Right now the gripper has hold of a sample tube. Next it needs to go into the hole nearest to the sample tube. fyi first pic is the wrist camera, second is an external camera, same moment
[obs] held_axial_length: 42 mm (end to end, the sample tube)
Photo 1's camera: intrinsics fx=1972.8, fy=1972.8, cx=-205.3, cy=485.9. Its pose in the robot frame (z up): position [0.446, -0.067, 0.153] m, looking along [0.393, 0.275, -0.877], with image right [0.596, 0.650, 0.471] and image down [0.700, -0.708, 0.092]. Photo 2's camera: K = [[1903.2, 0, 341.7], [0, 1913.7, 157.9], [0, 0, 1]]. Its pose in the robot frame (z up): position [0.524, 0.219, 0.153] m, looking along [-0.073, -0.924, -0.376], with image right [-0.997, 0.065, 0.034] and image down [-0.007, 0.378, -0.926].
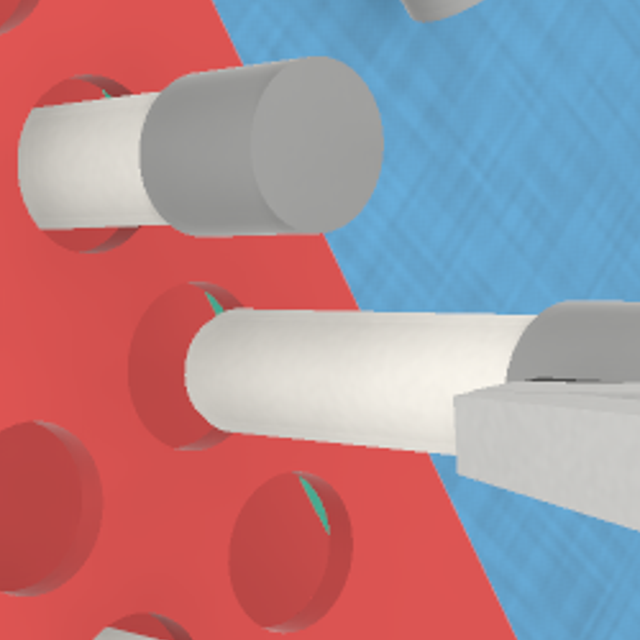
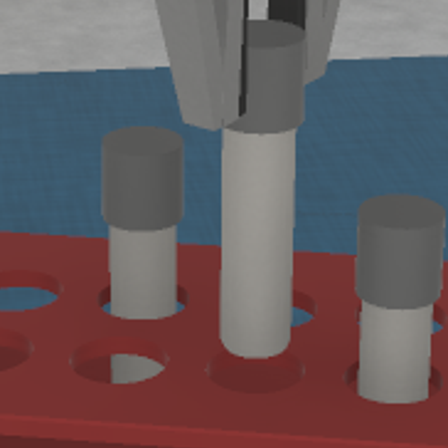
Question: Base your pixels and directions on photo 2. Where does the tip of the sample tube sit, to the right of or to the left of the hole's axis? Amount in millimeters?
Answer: 0 mm
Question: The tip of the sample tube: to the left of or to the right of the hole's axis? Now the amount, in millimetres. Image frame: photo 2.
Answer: 0 mm
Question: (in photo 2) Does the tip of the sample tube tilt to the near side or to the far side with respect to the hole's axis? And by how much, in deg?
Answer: 0 degrees
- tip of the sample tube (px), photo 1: [228, 370]
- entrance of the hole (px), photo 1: [195, 366]
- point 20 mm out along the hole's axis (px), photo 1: [389, 378]
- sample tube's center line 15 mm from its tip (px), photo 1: [375, 379]
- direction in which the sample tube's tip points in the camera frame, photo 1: [-0.47, -0.09, 0.88]
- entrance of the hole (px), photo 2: [255, 369]
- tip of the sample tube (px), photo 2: [255, 343]
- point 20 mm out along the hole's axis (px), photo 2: [258, 228]
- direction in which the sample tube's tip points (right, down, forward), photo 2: [-0.03, 0.93, 0.38]
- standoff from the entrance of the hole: 4 mm
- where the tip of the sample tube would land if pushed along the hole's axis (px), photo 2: [254, 368]
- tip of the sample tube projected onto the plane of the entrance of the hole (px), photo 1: [195, 368]
